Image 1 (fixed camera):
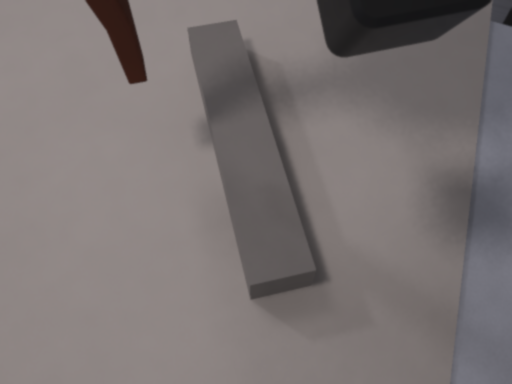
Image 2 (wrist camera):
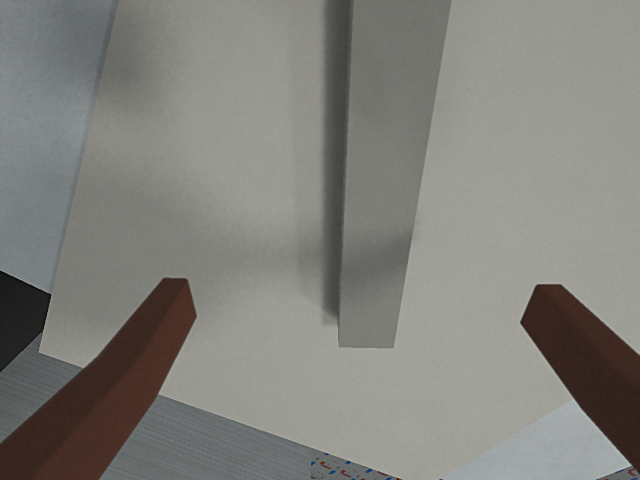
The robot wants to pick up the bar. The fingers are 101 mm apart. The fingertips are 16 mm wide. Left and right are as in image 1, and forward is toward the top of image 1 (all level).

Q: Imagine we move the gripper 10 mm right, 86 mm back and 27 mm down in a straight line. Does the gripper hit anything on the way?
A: No.
